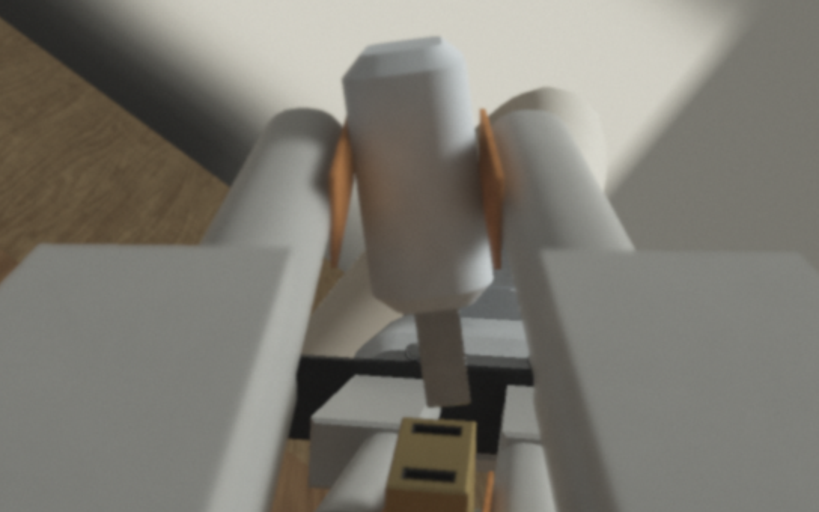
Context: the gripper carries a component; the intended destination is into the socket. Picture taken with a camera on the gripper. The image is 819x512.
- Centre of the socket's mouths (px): (433, 451)
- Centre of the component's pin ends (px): (447, 388)
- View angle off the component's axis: 68 degrees
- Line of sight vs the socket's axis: 58 degrees
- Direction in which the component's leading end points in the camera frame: [0.13, 0.98, 0.14]
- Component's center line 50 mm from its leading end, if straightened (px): (453, 59)
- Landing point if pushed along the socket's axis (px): (446, 452)
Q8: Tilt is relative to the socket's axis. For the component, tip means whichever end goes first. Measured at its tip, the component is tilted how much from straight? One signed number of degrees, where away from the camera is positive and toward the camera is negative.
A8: -6°
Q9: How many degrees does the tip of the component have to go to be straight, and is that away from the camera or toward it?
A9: 6°, away from the camera
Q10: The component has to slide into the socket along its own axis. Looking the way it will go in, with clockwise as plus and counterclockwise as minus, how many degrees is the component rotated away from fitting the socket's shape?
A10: -6°
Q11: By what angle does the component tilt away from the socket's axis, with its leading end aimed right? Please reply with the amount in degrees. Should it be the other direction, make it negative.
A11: 8
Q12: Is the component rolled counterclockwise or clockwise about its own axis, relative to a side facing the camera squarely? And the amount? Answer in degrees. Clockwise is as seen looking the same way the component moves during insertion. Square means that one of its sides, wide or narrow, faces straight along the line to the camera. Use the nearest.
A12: Clockwise, 2 degrees
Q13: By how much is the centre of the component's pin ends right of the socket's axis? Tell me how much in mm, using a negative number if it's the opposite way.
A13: 2
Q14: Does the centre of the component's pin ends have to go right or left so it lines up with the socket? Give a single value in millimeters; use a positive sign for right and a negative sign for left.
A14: -2
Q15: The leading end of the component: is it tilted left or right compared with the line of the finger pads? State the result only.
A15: Right
